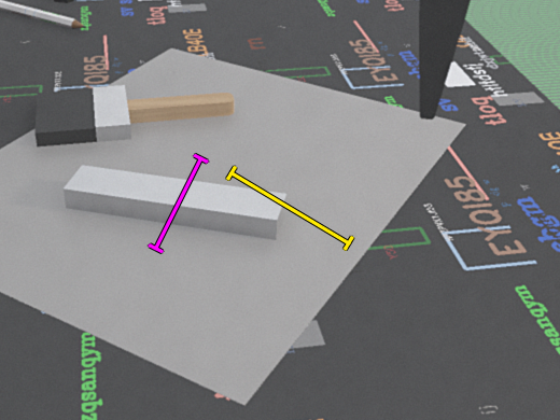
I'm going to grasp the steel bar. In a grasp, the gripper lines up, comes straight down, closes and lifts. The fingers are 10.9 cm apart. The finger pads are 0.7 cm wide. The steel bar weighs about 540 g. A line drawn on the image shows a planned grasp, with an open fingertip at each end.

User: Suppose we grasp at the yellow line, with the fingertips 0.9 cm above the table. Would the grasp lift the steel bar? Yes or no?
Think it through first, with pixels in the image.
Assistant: Open fingertips: [231, 173] and [348, 243]
Way in: clear.
The fingers overlap it by 0.7 cm from their tips.
They meet a corner or a slope.
That's too steep for friction to hold.
Answer: No
